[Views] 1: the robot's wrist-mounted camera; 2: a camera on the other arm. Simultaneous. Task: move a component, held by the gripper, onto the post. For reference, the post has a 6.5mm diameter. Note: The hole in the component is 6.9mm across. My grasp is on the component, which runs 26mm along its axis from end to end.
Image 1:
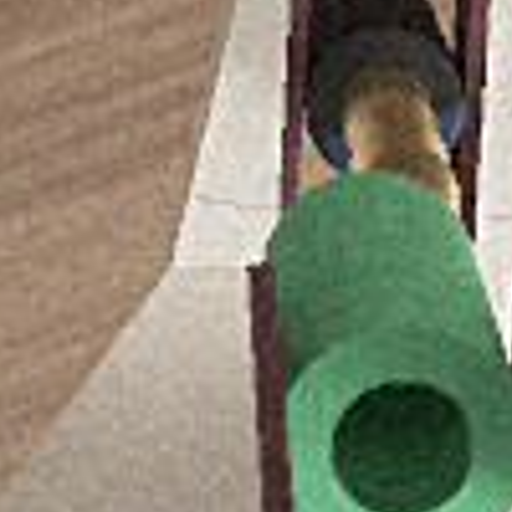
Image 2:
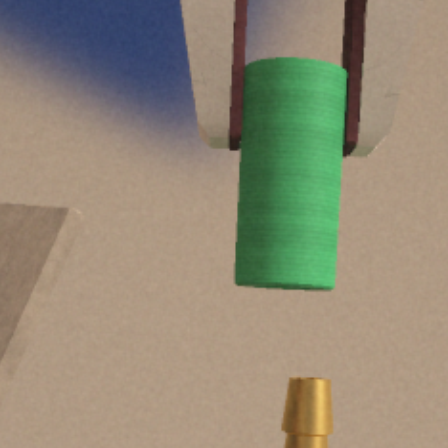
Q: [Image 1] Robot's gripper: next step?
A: Move the component 3 mm to the right and 2 mm further from the camera. Then push it straight on.
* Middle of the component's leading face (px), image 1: x=368, y=272
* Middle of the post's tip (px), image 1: x=416, y=226
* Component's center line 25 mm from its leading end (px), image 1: x=401, y=443
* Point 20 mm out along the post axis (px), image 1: x=445, y=340
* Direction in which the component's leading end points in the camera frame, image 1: [-0.06, -0.14, 0.99]
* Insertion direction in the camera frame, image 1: [-0.06, -0.14, 0.99]
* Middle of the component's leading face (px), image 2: x=284, y=287
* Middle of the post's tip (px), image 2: x=310, y=378
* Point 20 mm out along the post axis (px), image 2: x=319, y=214
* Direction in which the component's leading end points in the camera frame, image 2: [-0.05, 0.99, 0.09]
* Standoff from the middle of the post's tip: 11 mm
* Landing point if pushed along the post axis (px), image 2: x=279, y=376
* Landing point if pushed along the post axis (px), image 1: x=357, y=214
